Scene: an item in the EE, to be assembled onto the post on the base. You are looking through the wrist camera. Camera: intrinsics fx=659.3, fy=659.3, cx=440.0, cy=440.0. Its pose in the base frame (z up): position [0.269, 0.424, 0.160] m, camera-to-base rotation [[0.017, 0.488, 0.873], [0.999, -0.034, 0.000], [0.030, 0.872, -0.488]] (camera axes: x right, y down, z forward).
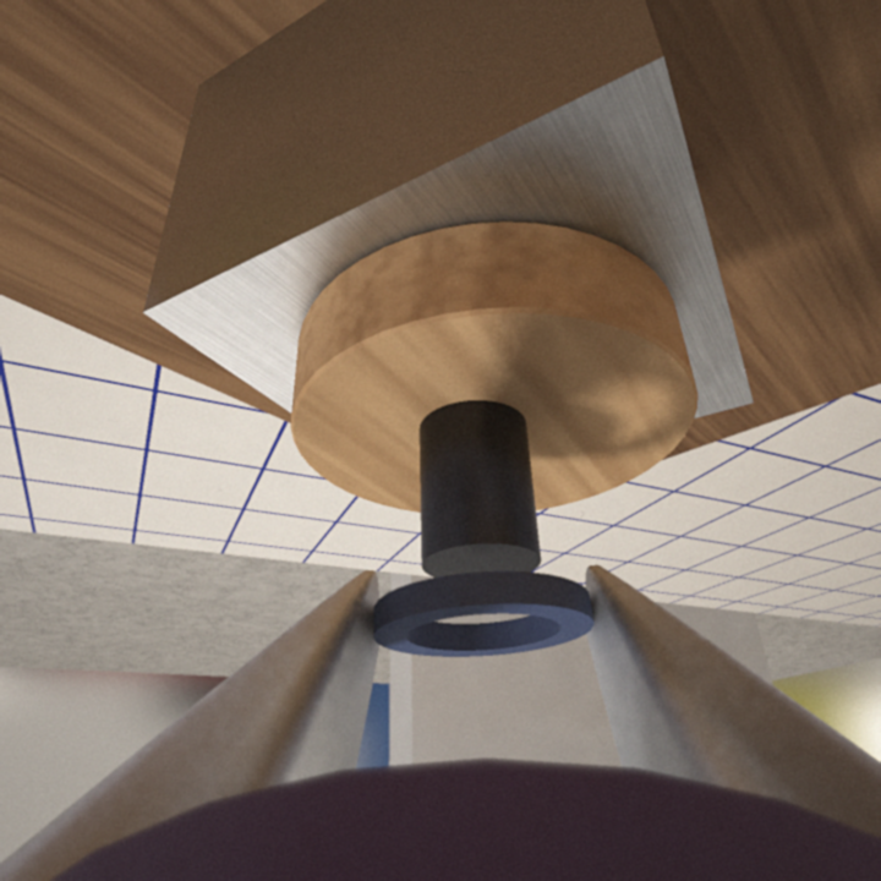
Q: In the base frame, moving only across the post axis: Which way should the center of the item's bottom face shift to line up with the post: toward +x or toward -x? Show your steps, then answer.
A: Move to the right ≈ 0.4 mm, along [-0.05, 1.00, 0.00]
Move further from the camera ≈ 8.4 mm, along [1.00, 0.05, 0.00]
x: 0.4 × -0.05 + 8.4 × 1.0 = 8.4 mm
Final answer: +x
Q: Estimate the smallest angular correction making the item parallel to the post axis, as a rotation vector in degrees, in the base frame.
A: [1, 0, 0]
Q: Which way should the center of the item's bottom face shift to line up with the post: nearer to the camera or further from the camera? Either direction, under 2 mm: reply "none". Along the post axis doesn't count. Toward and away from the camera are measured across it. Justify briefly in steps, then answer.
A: Leading end at x=481, y=604, post at x=481, y=564
Gap along the axis ≈ 9.5 mm
Pushed straight on, it lands at x=477, y=549
Its miss has a component of 15.9 px nearer to the camera
Scale that way ≈ 1.89 px/mm
Offset = 15.9 / 1.89 = 8.4 mm
Final answer: further
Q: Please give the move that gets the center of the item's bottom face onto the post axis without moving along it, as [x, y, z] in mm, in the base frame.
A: [8.4, 0.9, 0.0]
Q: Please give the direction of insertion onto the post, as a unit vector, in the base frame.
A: [0.00, 0.00, -1.00]
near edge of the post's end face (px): x=480, y=544
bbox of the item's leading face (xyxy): [374, 570, 589, 630]
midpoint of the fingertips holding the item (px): x=481, y=600
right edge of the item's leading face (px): x=588, y=597
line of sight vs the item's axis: 75°
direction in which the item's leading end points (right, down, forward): [-0.05, -0.87, 0.49]
